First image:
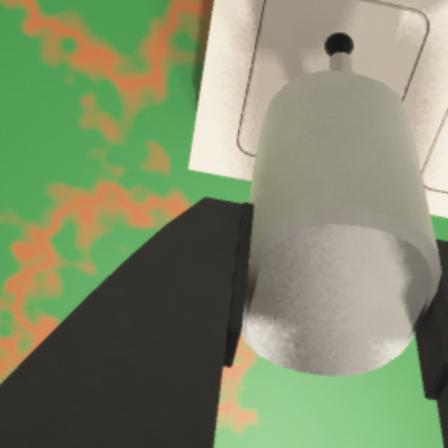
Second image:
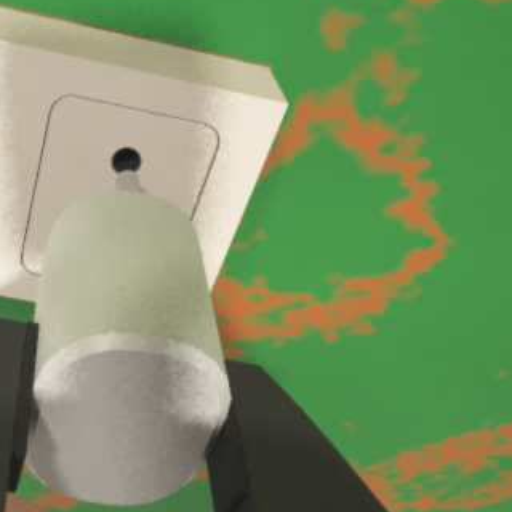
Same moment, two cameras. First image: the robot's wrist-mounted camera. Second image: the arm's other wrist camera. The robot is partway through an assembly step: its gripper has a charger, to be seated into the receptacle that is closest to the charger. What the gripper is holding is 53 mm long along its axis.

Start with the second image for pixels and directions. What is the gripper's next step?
It's lined up and straight, so guide it straight in.

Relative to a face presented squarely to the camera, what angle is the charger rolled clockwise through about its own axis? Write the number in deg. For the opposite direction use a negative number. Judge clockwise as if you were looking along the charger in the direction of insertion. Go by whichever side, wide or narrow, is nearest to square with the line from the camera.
16
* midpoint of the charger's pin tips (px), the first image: x=327, y=105
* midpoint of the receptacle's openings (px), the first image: x=326, y=88
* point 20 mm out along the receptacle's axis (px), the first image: x=329, y=143
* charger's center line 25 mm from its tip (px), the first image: x=330, y=182
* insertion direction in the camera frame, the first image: [0.04, -0.63, 0.78]
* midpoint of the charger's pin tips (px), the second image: x=114, y=225
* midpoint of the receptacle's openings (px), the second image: x=113, y=205
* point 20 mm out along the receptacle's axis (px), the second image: x=115, y=262
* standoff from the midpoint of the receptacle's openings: 7 mm
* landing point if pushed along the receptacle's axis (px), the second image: x=113, y=206
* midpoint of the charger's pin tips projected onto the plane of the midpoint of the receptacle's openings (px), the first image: x=327, y=87
